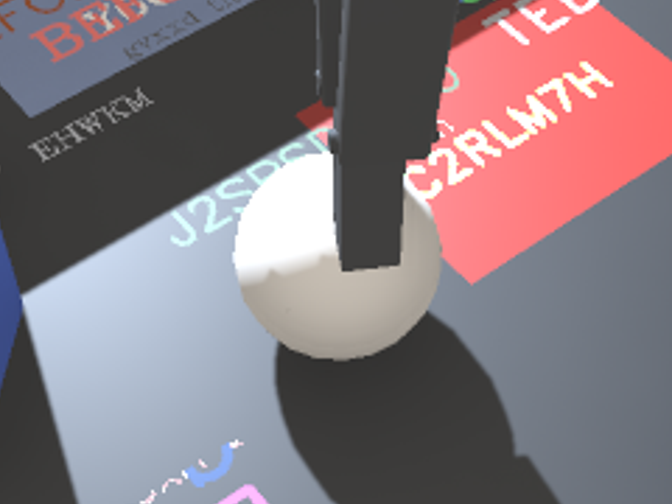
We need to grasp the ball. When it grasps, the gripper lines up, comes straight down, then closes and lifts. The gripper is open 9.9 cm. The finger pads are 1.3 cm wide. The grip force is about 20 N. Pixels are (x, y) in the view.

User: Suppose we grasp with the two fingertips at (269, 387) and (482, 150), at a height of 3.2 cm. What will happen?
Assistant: It's held firmly, and lifts cleanly.
